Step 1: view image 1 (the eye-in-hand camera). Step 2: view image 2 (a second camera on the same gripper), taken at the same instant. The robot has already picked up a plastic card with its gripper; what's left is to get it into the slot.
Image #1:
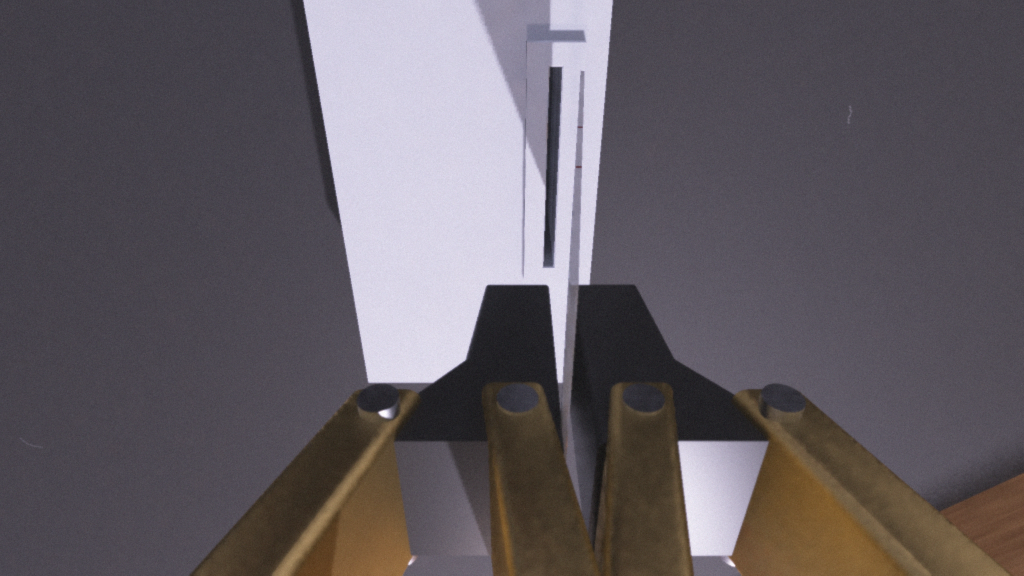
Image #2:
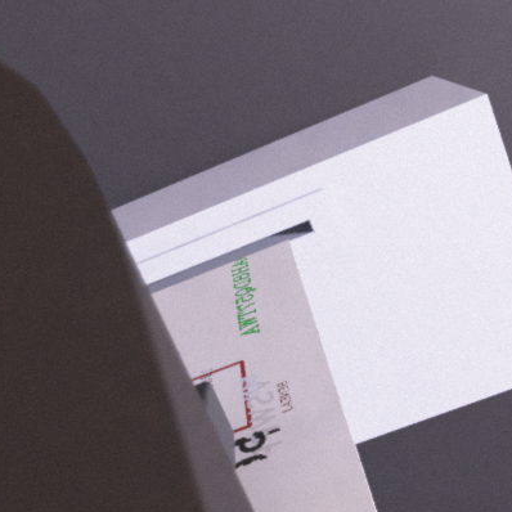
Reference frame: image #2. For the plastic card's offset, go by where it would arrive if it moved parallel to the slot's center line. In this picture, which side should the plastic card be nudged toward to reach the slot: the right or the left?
It should be nudged toward the right.
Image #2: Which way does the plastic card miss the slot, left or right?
left
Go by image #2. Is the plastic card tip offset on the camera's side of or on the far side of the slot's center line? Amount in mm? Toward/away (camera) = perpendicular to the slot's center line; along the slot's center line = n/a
camera's side, 1.8 mm
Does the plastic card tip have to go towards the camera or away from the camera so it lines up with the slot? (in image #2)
away
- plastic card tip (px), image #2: (170, 288)
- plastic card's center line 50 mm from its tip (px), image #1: (569, 306)
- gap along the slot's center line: 17.9 mm
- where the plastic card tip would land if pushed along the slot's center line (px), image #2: (174, 261)
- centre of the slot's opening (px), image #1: (551, 176)
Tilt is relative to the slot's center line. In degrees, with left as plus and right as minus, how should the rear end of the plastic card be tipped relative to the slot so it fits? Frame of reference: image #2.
+3°
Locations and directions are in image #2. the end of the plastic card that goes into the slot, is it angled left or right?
left
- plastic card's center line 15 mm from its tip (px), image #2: (169, 322)
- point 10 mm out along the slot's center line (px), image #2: (198, 285)
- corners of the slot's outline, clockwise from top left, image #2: (89, 308), (308, 220), (313, 232), (94, 319)
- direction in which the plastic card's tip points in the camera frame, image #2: [-0.01, -0.38, 0.92]
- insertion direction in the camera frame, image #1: [0.00, -0.54, 0.84]
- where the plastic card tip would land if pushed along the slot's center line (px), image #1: (569, 161)
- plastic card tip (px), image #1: (575, 188)
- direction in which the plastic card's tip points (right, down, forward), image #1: [0.11, -0.53, 0.84]
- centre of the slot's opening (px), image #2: (199, 271)
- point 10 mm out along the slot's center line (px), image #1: (554, 191)
